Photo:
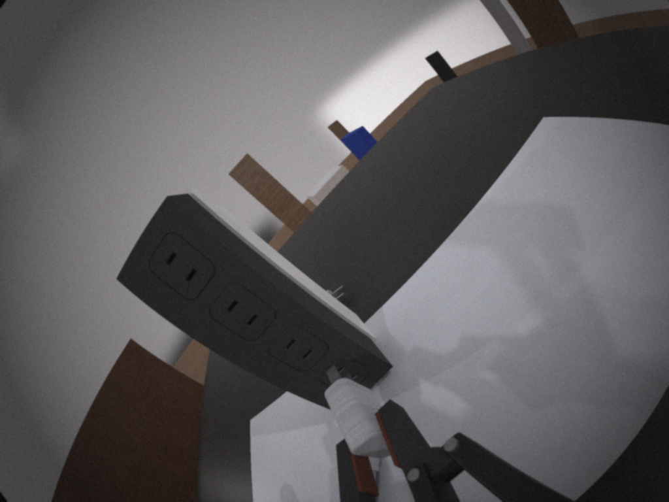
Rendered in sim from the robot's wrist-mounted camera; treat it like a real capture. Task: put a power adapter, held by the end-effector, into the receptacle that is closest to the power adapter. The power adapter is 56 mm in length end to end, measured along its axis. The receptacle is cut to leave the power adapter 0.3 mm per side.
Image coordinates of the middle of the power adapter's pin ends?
(337, 373)
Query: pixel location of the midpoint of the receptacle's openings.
(345, 375)
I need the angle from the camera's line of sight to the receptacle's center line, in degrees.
46°
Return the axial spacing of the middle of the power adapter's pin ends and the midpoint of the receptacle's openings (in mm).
8.0 mm
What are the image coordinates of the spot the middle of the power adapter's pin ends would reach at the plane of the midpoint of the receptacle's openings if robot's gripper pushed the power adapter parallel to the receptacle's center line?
(333, 365)
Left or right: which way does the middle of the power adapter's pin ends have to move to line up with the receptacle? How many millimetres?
Right, 3.3 mm
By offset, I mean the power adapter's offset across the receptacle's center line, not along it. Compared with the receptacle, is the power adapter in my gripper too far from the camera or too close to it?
It's too close to the camera.
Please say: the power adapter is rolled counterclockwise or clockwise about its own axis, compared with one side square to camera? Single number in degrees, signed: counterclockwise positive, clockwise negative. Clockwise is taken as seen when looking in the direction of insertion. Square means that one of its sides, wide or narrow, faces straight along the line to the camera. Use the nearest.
25
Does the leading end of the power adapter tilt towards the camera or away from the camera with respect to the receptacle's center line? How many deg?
Towards, 2°
